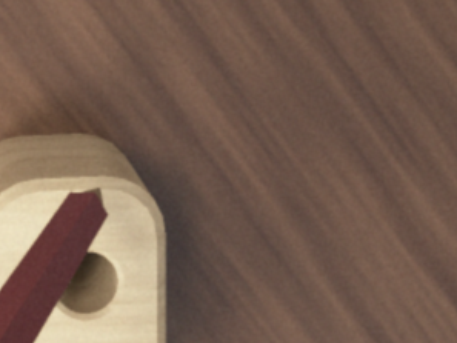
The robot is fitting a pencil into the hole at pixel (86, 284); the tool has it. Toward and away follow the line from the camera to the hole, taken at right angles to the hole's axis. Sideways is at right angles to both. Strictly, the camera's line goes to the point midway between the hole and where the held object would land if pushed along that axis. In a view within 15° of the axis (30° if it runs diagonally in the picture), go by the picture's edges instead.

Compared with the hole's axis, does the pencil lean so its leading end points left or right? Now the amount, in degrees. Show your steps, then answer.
Leading end at (98, 190)
50 mm back along its center line: (47, 269)
If it were straight, that would be at (141, 270)
The difference has a component of 84.8 px left
At about 7.2 px/mm, that's 84.8 / 7.2 = 11.8 mm
Its back end leans asin(11.8 / 50) = 14° that way, so its leading end points right
Final answer: Right, 14°
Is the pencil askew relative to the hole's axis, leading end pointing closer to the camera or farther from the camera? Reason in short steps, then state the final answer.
Leading end at (98, 190)
50 mm back along its center line: (47, 269)
If it were straight, that would be at (141, 270)
The difference has a component of 38.1 px closer to the camera
At about 6.92 px/mm, that's 38.1 / 6.92 = 5.5 mm
Its back end leans asin(5.5 / 50) = 6° that way, so its leading end points farther from the camera
Final answer: Farther
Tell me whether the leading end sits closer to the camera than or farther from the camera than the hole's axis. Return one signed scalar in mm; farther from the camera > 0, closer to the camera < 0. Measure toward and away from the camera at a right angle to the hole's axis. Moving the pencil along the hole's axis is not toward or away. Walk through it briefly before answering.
Leading end at (98, 190), hole at (86, 284)
Gap along the axis ≈ 2.7 mm
Pushed straight in, it lands at (96, 186)
Its miss has a component of 83.8 px closer to the camera
Scale that way ≈ 5.67 px/mm
Offset = 83.8 / 5.67 = 14.8 mm
Final answer: -14.8
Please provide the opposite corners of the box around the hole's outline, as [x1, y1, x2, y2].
[54, 252, 118, 315]
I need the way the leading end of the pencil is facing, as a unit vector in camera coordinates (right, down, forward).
[0.15, -0.39, 0.91]
